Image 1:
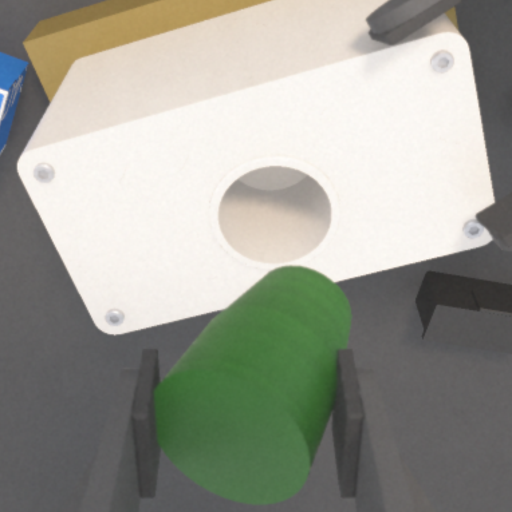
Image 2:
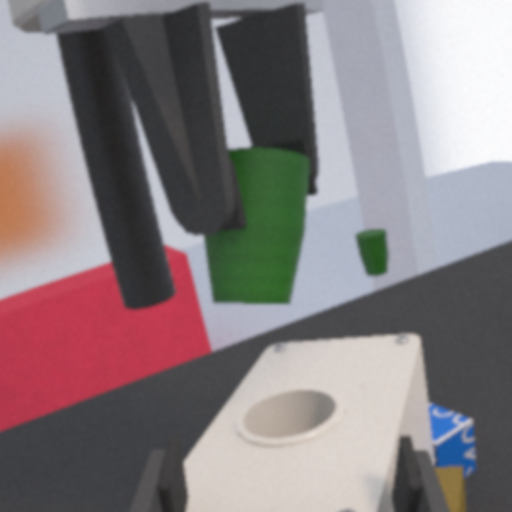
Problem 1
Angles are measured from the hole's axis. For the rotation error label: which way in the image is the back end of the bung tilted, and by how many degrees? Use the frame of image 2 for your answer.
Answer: Right, 14°
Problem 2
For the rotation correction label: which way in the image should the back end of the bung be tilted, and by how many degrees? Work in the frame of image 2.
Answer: Left, 14°
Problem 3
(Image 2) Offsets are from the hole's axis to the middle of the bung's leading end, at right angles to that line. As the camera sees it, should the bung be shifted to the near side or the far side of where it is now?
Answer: the far side
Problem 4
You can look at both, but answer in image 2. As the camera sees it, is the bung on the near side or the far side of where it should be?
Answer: the near side
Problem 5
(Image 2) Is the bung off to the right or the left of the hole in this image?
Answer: The left
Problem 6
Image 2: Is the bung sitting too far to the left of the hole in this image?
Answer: Yes
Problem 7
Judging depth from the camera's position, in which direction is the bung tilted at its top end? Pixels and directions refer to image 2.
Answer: Away from the camera's position
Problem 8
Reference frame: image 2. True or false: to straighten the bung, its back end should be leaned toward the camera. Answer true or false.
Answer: true
